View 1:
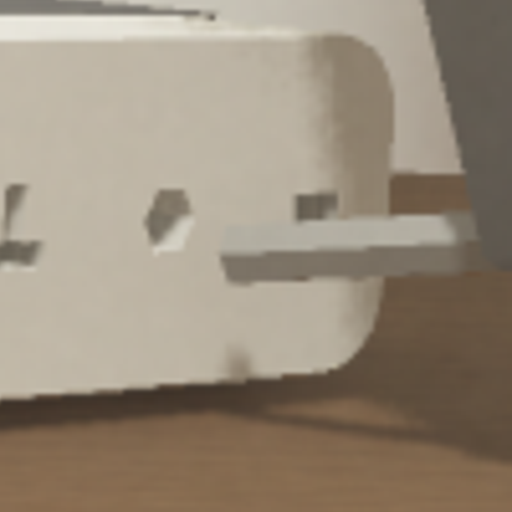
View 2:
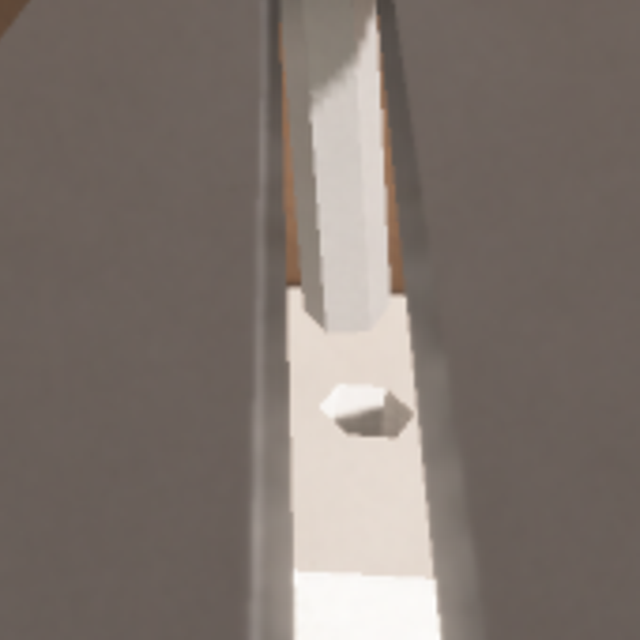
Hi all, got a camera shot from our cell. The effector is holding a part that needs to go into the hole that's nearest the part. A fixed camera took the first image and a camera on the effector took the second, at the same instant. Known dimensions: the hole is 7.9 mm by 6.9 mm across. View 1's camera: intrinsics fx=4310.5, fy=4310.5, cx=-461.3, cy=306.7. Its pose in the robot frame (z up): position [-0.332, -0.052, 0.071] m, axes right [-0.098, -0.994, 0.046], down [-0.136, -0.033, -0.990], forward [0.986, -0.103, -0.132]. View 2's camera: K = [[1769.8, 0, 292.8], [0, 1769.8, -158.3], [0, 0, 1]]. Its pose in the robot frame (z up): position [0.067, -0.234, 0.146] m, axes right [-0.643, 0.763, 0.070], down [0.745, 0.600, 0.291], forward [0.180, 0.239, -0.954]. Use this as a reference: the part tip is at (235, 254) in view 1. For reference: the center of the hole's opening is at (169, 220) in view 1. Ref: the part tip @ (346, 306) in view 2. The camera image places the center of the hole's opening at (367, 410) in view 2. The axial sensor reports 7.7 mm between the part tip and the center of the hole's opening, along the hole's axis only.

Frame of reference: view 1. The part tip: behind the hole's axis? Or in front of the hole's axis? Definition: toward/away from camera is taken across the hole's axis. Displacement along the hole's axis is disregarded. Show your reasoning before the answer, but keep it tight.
View 1: tip at (235, 254), hole at (169, 220)
View 2: tip at (346, 306), hole at (367, 410)
Let g be the gap along the axis, d the offset away from view 1's camera, and s the offset downward in view 1
s ≈ 2.5 mm
In view 1 it looks 7.5 mm out along the axis: 0.74 g + 0.68 d = 7.5
In view 2 it looks -3.0 mm across the axis (right is positive): -1.0 d - 0.06 s = -3.0
Solving: g = 7.5 mm, d = 2.8 mm
So: Behind
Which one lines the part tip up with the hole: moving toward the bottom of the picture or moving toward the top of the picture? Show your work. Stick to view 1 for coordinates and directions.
Tip at (235, 254), hole at (169, 220)
Gap along the axis ≈ 7.7 mm
Pushed straight in, it lands at (183, 245)
Its miss has a component of 23.2 px toward the bottom of the picture
Scale that way ≈ 9.2 px/mm
Offset = 23.2 / 9.2 = 2.5 mm
So: Up
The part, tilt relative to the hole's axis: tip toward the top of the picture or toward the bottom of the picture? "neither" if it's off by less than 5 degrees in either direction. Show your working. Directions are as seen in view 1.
Tip at (235, 254)
20 mm back along its center line: (401, 246)
If it were straight, that would be at (379, 278)
The difference has a component of 35.1 px toward the top of the picture
At about 9.6 px/mm, that's 35.1 / 9.6 = 3.7 mm
Its rear end leans asin(3.7 / 20) = 11° that way, so its tip points toward the bottom of the picture
So: Down
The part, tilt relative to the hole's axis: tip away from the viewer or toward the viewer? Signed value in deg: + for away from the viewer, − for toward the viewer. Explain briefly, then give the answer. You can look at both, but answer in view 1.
Tip at (235, 254)
20 mm back along its center line: (401, 246)
If it were straight, that would be at (379, 278)
The difference has a component of 21.6 px away from the viewer
At about 6.24 px/mm, that's 21.6 / 6.24 = 3.5 mm
Its rear end leans asin(3.5 / 20) = 10° that way, so its tip points toward the viewer
So: -10
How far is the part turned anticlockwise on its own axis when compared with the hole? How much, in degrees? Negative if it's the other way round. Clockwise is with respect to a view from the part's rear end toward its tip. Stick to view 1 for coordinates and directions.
-3
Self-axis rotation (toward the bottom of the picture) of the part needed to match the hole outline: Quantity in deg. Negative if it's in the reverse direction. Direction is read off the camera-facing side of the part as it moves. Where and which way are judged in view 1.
3
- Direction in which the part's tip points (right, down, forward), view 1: [-0.76, 0.04, 0.65]
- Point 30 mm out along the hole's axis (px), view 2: (421, 73)
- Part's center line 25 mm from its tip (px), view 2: (330, 47)
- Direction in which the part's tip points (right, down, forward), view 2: [0.06, 0.90, 0.44]
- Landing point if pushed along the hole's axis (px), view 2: (334, 387)
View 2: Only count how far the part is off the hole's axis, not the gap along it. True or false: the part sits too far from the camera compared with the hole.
True
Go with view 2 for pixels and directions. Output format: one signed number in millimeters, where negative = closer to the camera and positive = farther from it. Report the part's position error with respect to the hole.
2.4
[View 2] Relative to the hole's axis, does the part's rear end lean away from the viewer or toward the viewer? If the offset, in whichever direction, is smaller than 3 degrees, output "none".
Toward
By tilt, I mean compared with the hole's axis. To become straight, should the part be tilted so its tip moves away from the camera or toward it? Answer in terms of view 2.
It should be tilted so its tip moves toward the camera.
